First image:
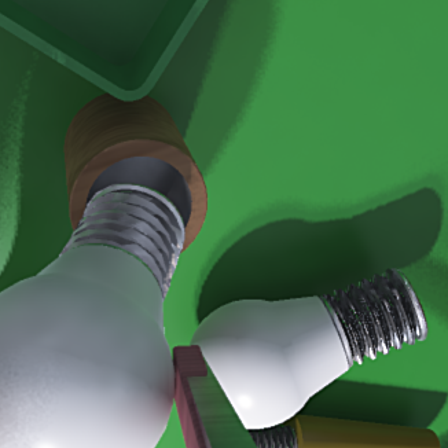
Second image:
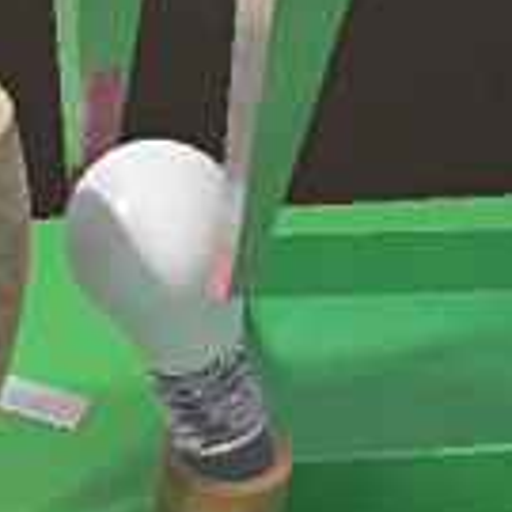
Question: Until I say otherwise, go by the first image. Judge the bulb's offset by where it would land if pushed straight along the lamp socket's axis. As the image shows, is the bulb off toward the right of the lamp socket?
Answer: No
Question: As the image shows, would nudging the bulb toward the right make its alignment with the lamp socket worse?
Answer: No
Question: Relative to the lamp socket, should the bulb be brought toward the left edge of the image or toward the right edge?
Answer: It should be brought toward the right edge.
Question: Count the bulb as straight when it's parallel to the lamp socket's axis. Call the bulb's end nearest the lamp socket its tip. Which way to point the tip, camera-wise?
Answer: Away from the camera.
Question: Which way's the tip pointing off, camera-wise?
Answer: Toward the camera.
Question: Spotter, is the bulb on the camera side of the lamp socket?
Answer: No
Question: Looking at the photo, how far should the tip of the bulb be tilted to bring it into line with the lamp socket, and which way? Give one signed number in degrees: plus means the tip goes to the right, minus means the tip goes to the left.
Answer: -23°
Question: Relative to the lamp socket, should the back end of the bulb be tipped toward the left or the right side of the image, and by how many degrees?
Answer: Toward the right side, 23 degrees
